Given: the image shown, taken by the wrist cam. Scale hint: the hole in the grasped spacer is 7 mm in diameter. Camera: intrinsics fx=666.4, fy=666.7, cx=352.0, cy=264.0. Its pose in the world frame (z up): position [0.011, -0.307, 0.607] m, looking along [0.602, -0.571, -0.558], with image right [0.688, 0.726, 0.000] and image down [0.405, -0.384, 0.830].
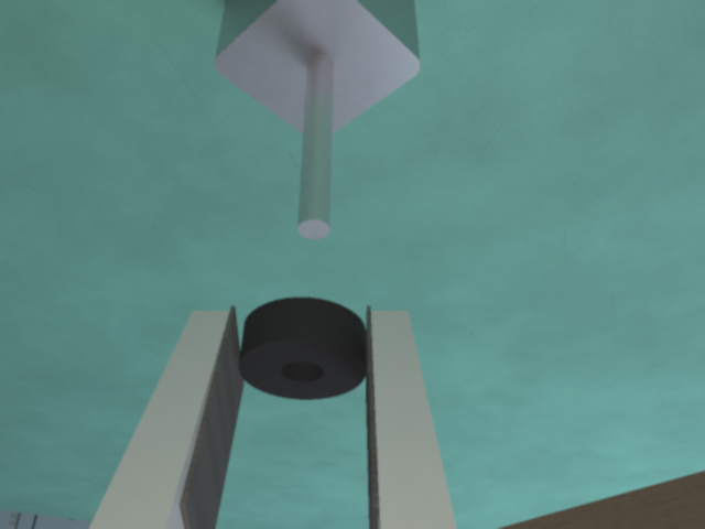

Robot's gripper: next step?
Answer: Tilt the grasped spacer's tail end 3° farther from the camera, pivoting on its leading end. Move the grasped spacer 0.8 mm right and 6.7 mm farther from the camera. Then push it straight on.
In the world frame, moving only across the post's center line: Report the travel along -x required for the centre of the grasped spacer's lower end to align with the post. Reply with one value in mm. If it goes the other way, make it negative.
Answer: -5.1
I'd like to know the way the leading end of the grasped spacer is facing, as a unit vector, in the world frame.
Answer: [0.04, -0.03, -1.00]
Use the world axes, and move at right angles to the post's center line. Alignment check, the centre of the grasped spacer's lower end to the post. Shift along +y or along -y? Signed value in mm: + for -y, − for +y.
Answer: +4.4
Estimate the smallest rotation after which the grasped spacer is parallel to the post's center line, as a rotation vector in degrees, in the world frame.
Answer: [2, 3, 0]
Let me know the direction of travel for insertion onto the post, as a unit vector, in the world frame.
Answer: [0.00, 0.00, -1.00]
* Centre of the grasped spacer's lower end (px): (305, 330)
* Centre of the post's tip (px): (314, 229)
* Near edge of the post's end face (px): (314, 219)
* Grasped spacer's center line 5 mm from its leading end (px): (303, 356)
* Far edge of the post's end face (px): (313, 239)
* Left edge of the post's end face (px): (297, 228)
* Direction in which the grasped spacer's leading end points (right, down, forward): [0.01, -0.80, 0.60]
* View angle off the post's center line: 53°
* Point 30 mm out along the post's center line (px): (308, 368)
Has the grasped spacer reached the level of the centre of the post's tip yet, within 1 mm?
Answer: No
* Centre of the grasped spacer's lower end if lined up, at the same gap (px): (309, 348)
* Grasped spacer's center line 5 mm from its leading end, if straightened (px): (303, 357)
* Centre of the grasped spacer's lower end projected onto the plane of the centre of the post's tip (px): (310, 208)
